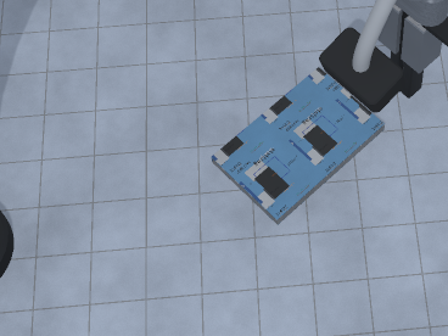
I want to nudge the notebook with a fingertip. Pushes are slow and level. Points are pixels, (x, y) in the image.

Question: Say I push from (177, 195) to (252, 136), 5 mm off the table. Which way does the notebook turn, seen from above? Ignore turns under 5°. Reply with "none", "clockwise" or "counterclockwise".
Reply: clockwise
